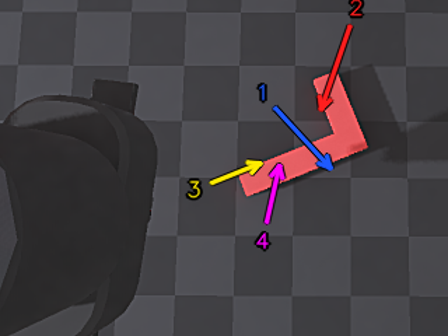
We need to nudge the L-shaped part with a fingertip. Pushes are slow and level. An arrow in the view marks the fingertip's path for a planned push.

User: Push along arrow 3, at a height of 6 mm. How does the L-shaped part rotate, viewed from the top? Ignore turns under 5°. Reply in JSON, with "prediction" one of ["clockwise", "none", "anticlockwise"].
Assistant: {"prediction": "none"}
